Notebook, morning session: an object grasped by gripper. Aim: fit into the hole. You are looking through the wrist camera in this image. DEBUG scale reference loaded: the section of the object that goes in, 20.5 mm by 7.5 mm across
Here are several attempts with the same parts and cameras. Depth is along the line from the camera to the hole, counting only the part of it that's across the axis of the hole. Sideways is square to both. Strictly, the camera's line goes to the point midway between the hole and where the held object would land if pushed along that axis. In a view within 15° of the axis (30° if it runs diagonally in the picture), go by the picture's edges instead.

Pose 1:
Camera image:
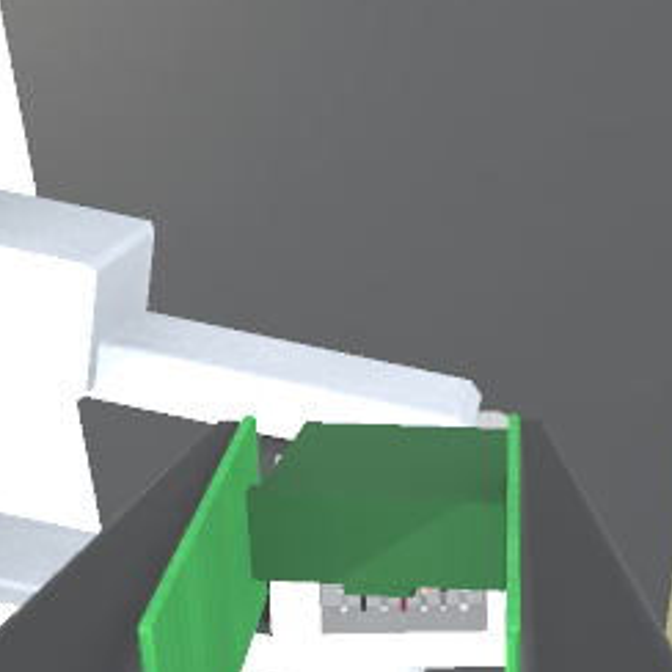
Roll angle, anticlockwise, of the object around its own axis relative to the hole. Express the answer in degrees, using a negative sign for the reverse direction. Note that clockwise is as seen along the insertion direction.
2
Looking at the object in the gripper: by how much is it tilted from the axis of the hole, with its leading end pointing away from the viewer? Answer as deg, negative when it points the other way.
1

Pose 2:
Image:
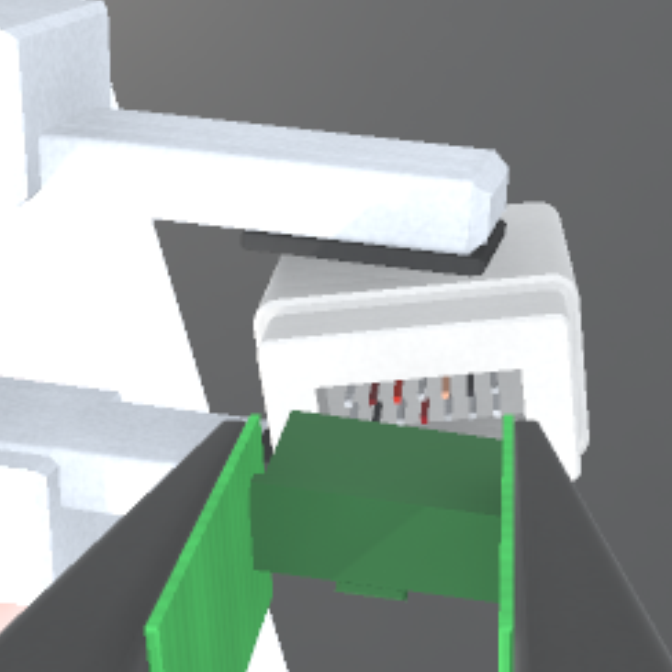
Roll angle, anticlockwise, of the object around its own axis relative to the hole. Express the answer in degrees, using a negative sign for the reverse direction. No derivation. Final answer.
-14
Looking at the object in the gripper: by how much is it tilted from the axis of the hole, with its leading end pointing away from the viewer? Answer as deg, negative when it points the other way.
1

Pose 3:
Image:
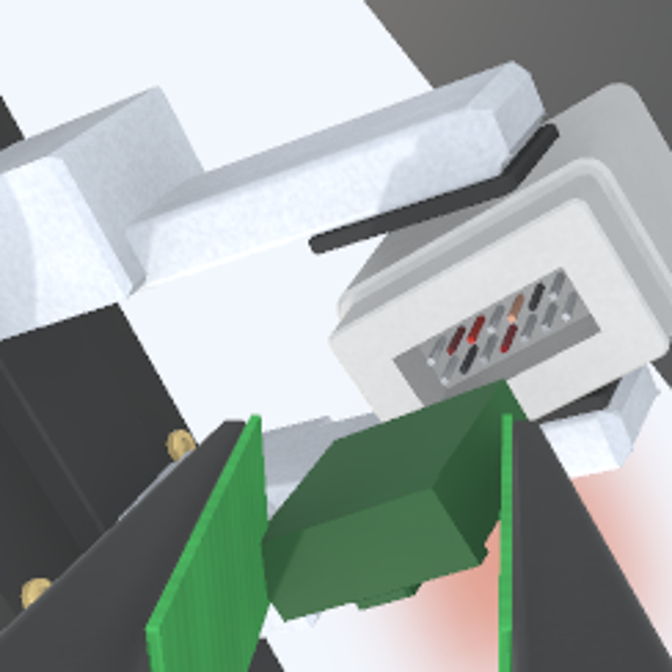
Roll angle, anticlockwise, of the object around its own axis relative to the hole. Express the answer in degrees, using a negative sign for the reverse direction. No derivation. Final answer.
-3
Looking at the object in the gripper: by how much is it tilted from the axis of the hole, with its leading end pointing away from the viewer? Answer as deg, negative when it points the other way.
-10

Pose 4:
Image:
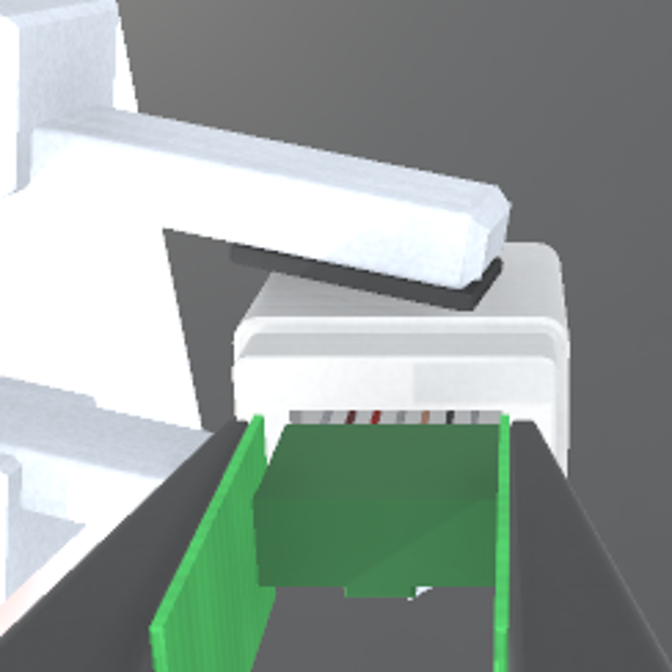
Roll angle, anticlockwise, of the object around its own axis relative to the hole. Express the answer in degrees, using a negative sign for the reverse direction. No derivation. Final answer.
0
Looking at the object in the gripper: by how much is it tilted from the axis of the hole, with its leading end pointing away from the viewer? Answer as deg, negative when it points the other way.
0

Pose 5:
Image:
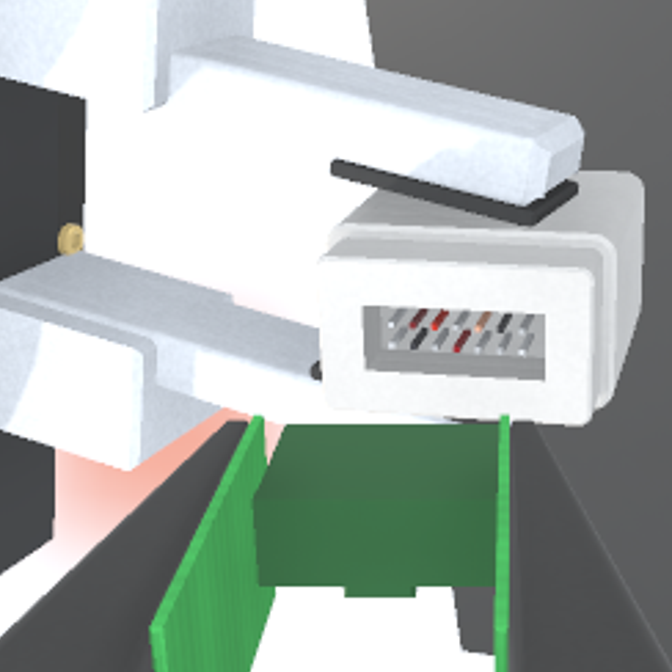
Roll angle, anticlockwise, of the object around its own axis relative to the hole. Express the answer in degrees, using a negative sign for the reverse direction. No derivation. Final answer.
0
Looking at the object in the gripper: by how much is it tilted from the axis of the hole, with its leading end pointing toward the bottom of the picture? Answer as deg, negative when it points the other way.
2

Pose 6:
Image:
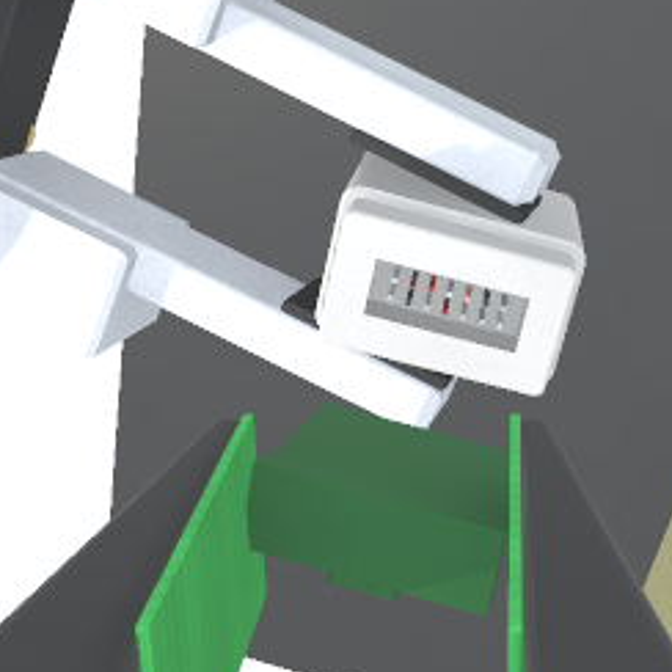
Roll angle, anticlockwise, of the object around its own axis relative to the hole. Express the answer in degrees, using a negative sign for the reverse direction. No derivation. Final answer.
2
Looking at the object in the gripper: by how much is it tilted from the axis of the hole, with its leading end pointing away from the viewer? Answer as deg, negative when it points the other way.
0

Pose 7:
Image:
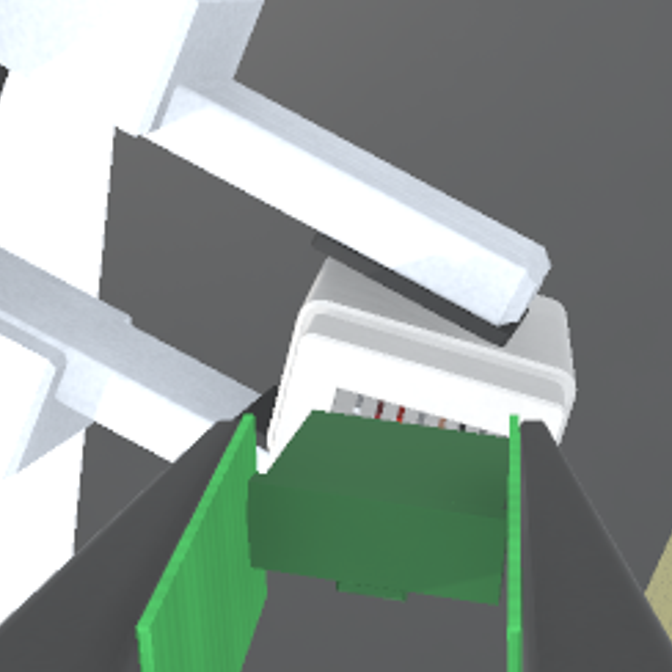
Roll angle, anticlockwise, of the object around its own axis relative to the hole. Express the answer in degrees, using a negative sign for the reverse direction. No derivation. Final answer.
11
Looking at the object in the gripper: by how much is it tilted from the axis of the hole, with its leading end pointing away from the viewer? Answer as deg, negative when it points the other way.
-2

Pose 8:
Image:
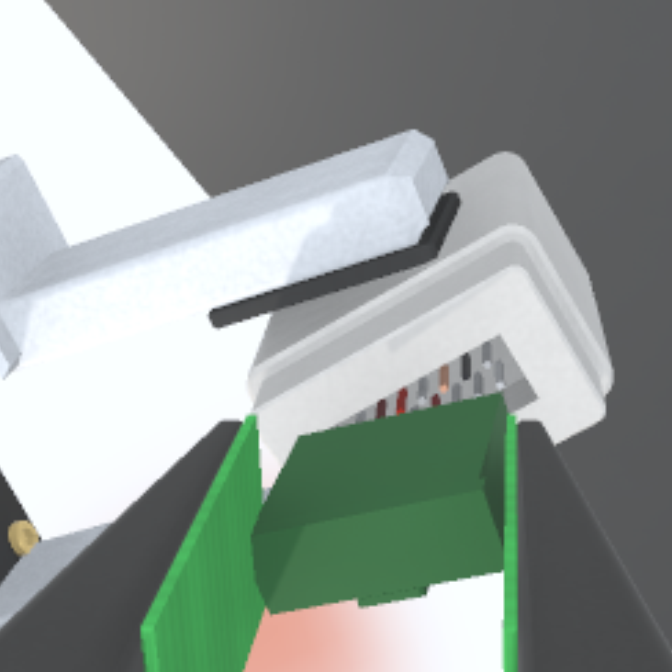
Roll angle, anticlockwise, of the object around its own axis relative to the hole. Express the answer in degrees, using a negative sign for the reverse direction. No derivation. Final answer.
-14
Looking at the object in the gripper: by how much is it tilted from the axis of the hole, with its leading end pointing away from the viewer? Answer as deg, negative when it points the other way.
-5
